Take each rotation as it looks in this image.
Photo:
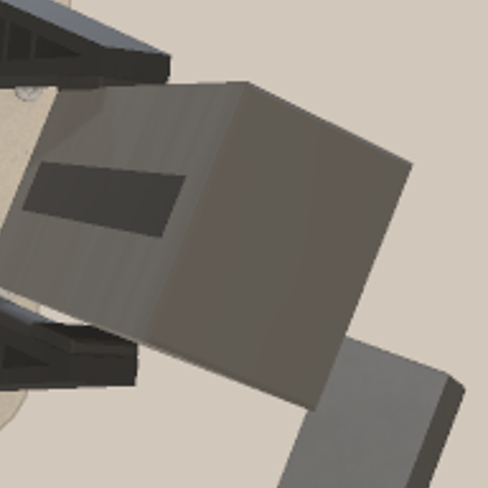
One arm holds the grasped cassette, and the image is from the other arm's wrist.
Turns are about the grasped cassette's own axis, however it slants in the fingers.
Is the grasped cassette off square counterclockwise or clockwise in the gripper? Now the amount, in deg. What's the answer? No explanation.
clockwise, 17 degrees
